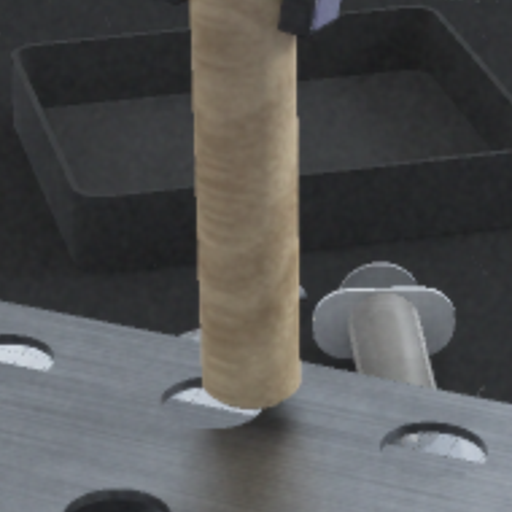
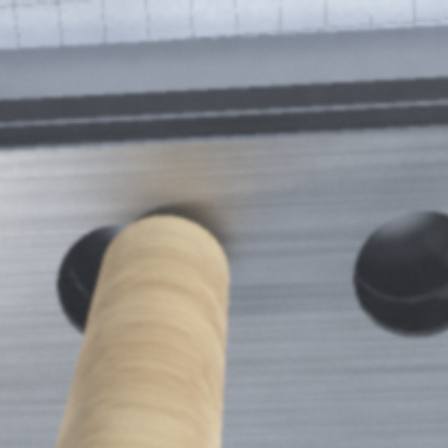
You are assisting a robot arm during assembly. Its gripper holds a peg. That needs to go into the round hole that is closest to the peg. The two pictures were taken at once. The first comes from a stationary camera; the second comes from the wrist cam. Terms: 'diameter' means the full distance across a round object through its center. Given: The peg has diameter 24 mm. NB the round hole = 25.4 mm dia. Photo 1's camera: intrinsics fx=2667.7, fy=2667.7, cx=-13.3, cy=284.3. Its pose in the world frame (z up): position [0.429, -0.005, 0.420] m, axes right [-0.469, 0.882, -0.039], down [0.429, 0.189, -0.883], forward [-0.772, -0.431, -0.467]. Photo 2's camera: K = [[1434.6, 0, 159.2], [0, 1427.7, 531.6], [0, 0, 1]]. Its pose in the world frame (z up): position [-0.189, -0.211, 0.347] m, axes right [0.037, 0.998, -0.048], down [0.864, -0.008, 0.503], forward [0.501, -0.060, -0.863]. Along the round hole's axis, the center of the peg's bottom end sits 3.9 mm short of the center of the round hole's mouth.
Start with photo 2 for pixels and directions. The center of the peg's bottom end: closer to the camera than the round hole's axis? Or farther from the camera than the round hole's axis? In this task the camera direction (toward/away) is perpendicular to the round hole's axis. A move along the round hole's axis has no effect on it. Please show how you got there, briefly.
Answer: Photo 2: tip at (165, 273), round hole at (122, 288)
Photo 1: tip at (251, 387), round hole at (211, 402)
Let g be the gap along the axis, d the offset away from photo 2's camera, and s the offset to the right in photo 2
s ≈ 7.7 mm
In photo 2 it looks -4.3 mm out along the axis: 0.36 g + 0.93 d - 0.04 s = -4.3
In photo 1 it looks 3.6 mm out along the axis: 0.86 g - 0.42 d - 0.29 s = 3.6
Solving: g = 3.9 mm, d = -5.8 mm
So: Closer

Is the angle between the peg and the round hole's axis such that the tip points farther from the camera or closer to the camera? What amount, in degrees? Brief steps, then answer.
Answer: Tip at (165, 273)
50 mm back along its center line: (147, 391)
If it were straight, that would be at (151, 382)
The difference has a component of 9.8 px farther from the camera
At about 5.74 px/mm, that's 9.8 / 5.74 = 1.7 mm
Its rear end leans asin(1.7 / 50) = 2° that way, so its tip points closer to the camera
So: 2 deg closer

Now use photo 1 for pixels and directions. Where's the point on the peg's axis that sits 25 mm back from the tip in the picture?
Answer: (249, 299)

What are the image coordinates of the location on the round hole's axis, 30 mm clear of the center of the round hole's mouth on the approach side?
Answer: (211, 295)

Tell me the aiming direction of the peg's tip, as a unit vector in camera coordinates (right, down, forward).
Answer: [0.07, 0.87, 0.49]

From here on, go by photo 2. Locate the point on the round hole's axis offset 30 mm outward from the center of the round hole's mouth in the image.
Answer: (110, 348)

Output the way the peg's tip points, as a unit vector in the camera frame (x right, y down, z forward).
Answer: [0.06, -0.53, 0.85]

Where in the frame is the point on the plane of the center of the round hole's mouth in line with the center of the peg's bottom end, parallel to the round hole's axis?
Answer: (166, 266)

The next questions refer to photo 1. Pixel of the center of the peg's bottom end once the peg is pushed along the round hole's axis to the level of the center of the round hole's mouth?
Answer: (250, 401)

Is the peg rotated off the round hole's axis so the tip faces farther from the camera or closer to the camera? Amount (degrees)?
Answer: 1 deg farther

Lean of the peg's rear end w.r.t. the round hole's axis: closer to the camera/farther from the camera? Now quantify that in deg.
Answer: 1 deg closer
